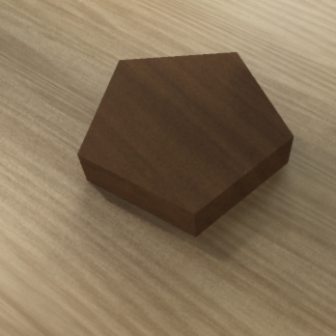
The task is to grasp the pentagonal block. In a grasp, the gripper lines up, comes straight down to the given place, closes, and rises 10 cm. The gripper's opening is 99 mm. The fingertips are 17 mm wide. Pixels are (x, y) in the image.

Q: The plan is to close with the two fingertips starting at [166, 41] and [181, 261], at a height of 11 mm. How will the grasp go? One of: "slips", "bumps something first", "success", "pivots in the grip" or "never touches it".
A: success
